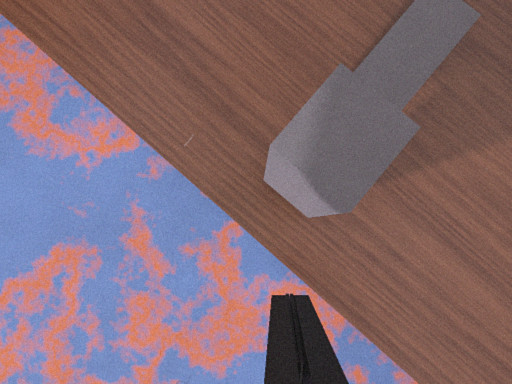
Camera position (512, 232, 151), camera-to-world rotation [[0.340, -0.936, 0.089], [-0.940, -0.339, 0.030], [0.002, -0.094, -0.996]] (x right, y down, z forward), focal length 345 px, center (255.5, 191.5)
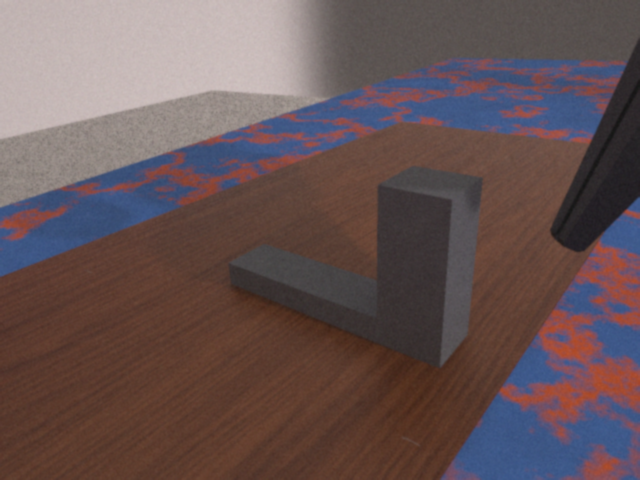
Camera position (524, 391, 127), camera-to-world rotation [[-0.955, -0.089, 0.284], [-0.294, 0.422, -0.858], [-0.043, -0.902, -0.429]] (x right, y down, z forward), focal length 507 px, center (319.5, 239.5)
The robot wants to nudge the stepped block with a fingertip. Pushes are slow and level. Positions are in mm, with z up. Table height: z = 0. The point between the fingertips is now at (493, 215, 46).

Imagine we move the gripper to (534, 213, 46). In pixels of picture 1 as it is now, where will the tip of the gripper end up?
(338, 176)

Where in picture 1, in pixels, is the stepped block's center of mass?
(348, 126)

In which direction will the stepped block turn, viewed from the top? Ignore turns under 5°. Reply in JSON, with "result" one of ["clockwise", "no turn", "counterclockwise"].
{"result": "no turn"}
